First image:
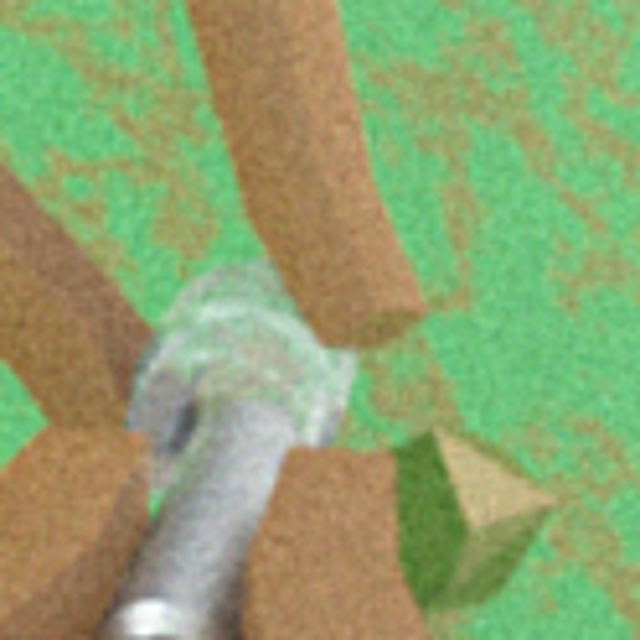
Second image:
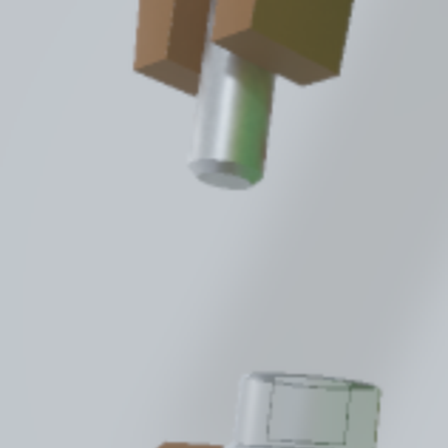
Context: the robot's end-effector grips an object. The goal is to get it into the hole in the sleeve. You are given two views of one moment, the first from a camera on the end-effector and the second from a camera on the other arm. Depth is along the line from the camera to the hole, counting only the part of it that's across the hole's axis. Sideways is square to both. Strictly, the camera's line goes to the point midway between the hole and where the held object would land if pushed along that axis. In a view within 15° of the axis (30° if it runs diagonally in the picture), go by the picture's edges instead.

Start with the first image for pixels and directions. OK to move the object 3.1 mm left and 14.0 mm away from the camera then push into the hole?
Yes. It's already straight, so go ahead.
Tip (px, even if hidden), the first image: (253, 448)
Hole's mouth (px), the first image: (218, 441)
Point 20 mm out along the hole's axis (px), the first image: (172, 540)
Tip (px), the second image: (224, 181)
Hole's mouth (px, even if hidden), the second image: (312, 382)
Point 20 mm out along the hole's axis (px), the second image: (328, 239)
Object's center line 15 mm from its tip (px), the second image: (238, 77)
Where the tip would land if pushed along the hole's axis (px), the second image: (200, 370)
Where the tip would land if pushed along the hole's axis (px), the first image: (300, 332)
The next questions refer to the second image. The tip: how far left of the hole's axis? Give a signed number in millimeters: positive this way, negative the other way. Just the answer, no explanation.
+14.3
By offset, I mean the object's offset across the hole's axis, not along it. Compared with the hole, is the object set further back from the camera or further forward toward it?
Further forward
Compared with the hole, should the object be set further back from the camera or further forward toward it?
Further back
